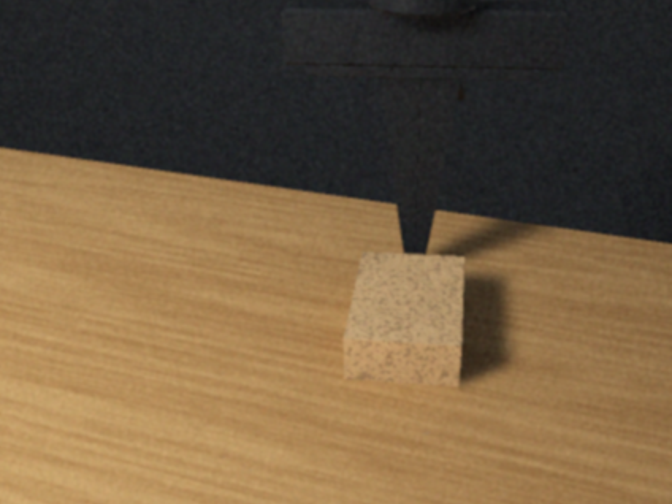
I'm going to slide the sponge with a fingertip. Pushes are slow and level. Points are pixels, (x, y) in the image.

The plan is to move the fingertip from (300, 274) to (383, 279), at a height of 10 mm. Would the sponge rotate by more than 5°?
Yes.
